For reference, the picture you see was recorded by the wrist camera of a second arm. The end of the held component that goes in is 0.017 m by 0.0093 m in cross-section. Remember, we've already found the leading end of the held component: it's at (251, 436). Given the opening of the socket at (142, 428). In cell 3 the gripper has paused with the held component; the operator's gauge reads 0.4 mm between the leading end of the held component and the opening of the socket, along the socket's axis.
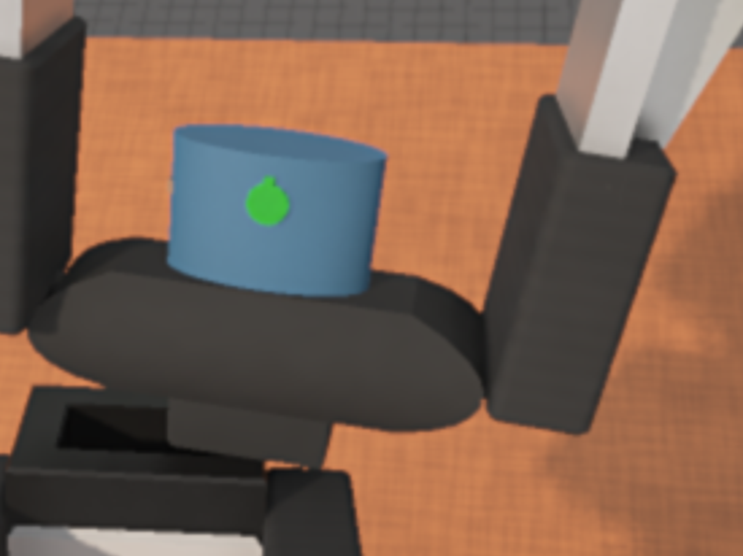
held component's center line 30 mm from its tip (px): (277, 166)
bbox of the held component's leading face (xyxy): [170, 405, 330, 469]
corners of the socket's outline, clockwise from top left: (68, 404), (221, 411), (220, 455), (57, 447)
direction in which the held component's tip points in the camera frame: [-0.06, 0.82, 0.56]
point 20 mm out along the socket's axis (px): (145, 256)
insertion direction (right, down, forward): [-0.05, 0.84, 0.54]
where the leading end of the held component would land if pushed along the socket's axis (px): (251, 439)
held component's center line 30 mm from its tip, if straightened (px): (271, 163)

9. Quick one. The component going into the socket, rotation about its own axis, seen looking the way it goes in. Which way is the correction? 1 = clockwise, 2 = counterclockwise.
2

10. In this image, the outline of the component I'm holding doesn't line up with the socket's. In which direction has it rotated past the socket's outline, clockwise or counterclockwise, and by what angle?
Clockwise, 11°.

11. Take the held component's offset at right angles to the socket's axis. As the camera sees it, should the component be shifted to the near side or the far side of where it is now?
the far side

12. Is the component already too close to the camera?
Yes

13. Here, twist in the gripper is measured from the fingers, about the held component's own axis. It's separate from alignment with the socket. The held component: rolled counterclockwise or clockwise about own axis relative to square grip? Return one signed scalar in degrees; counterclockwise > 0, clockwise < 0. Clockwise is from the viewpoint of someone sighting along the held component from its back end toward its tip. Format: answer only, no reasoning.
-4
